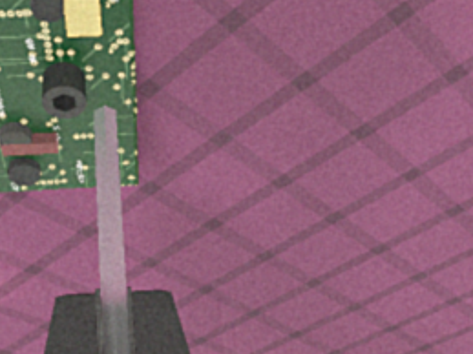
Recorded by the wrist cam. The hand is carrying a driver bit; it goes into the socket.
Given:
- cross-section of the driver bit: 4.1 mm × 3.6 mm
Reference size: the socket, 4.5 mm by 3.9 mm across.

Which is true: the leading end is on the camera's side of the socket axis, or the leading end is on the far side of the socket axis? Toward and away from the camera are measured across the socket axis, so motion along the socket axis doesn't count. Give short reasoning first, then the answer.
Leading end at (104, 114), socket at (64, 103)
Gap along the axis ≈ 7.8 mm
Pushed straight in, it lands at (103, 80)
Its miss has a component of 22.7 px towards the camera
Scale that way ≈ 4.35 px/mm
Offset = 22.7 / 4.35 = 5.2 mm
Final answer: Camera's side
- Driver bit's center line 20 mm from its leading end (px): (109, 211)
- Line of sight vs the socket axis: 45°
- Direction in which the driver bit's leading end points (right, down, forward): [-0.08, -0.85, 0.52]
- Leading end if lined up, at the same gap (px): (64, 136)
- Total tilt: 0°
